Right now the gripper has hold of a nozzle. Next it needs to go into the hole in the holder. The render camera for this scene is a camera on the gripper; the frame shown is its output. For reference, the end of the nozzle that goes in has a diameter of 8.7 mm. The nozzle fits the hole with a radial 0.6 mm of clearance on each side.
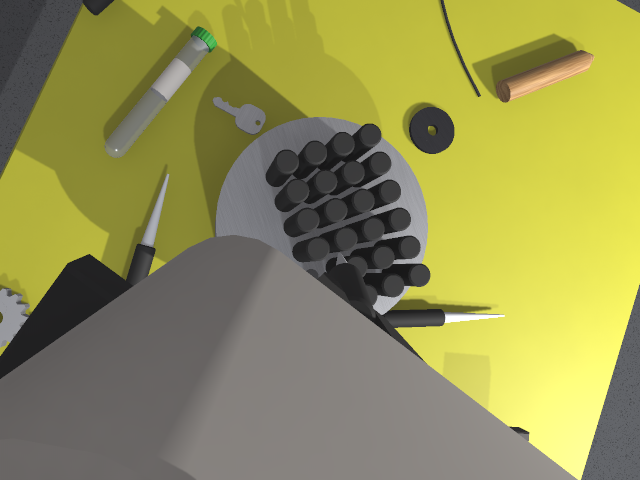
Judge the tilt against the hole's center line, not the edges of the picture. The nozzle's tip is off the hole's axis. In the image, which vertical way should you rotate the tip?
Down
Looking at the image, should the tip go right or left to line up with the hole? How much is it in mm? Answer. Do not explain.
right, 2 mm
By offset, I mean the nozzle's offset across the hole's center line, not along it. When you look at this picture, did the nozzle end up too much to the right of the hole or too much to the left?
left
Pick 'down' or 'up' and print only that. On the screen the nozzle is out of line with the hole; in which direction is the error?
up
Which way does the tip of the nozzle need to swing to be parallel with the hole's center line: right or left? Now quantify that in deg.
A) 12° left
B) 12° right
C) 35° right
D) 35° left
A
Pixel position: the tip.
(339, 254)
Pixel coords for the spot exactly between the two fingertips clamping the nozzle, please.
(349, 300)
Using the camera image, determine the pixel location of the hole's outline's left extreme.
(303, 276)
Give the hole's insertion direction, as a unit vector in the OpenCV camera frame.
[-0.20, 0.06, 0.98]
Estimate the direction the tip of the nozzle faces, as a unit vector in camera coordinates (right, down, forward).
[0.00, -0.16, 0.99]
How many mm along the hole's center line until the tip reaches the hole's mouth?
Can't tell exactly from nearly end-on: roughly 58 to 93 mm. A look from the side would settle it.
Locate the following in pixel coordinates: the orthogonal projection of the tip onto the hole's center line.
(344, 278)
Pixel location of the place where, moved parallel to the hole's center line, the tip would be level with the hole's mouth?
(307, 258)
